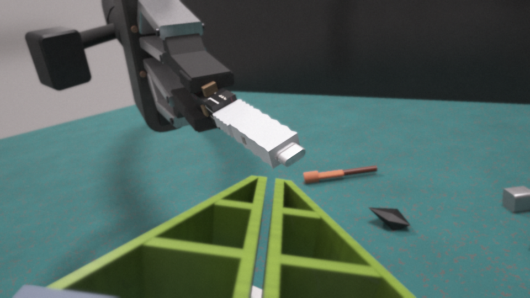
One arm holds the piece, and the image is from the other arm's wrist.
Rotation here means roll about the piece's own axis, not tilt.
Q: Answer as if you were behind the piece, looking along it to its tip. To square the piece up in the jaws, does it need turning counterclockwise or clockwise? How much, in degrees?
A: 15 deg counterclockwise

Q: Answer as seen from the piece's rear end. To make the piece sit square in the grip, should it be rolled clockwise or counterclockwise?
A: Counterclockwise

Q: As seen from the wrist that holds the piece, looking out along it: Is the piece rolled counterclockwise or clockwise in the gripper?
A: Clockwise
